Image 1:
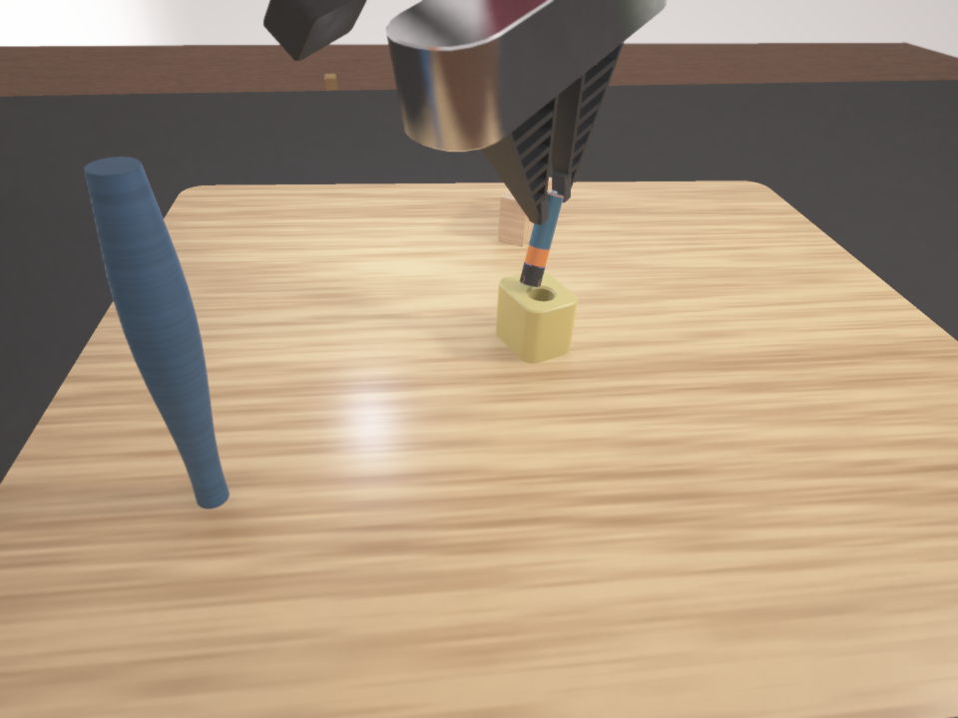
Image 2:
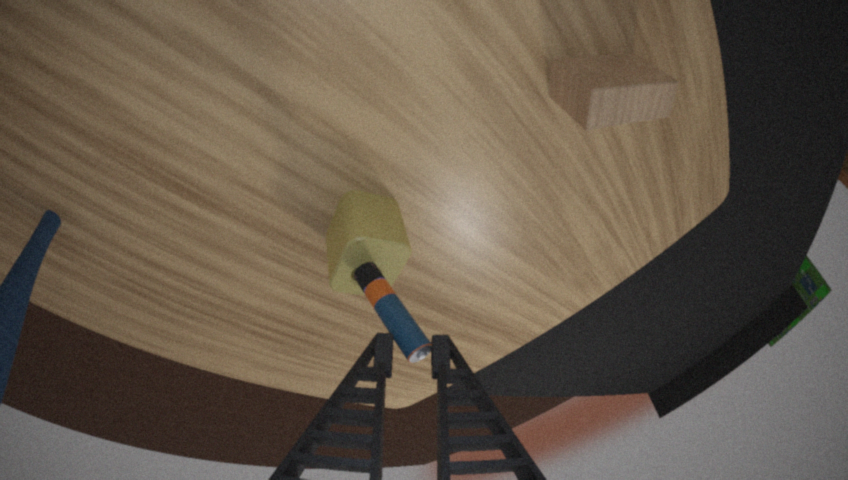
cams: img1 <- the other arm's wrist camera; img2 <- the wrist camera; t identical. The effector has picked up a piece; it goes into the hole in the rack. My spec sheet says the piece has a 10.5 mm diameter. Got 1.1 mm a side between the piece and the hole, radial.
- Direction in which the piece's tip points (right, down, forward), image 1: [-0.22, 0.91, 0.35]
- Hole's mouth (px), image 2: (365, 276)
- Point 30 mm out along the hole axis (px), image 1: (547, 236)
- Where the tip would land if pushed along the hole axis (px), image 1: (529, 288)
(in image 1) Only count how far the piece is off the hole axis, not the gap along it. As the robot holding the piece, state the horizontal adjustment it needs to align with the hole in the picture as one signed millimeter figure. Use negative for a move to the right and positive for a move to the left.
-6.1 mm
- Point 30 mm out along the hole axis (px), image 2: (376, 336)
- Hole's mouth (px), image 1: (541, 293)
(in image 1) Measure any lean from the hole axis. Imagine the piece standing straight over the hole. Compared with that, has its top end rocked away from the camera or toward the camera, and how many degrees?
Away from the camera, 16.9 degrees.
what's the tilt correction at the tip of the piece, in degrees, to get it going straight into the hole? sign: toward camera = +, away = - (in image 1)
-16.9°
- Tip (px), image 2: (364, 270)
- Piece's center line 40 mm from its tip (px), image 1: (550, 202)
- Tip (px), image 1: (529, 283)
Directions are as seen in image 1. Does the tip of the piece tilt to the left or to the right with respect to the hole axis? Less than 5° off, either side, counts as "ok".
Left
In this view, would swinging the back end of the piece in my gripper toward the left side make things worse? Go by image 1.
No
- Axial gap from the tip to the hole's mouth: 2.7 mm
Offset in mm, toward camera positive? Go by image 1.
-3.3 mm
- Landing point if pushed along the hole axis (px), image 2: (364, 266)
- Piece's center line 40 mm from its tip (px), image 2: (415, 345)
